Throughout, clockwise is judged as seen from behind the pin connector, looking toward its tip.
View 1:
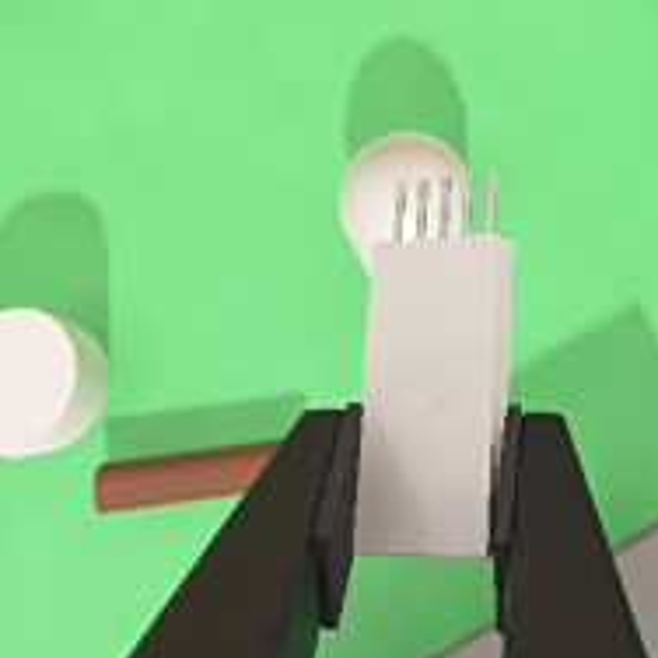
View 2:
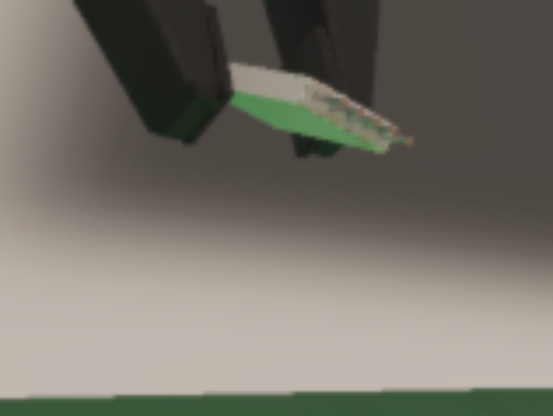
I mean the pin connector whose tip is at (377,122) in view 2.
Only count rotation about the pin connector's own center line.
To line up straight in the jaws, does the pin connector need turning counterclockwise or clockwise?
Clockwise
